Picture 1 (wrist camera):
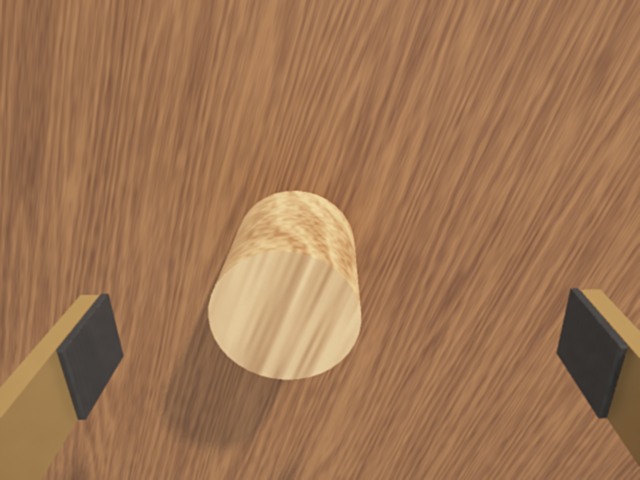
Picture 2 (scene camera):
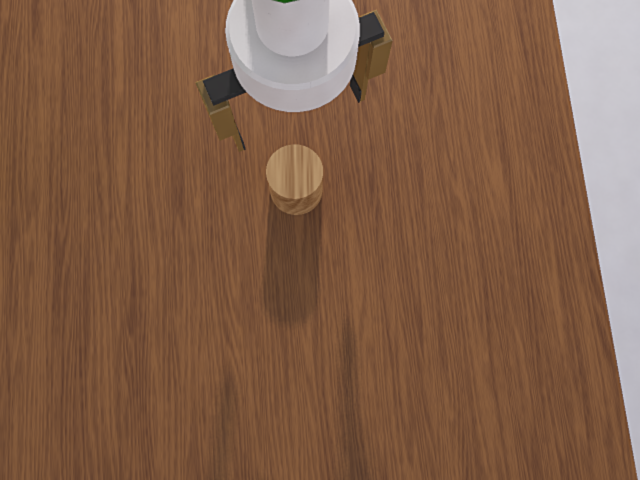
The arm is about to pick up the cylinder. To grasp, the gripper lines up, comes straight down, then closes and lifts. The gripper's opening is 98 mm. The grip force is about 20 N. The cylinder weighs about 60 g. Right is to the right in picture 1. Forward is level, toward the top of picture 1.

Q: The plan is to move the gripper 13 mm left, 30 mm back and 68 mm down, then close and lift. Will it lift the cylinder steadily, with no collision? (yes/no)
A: yes

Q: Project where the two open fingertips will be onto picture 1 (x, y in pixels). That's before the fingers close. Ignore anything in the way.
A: [167, 285] and [431, 282]

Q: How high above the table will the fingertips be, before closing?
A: 27 mm
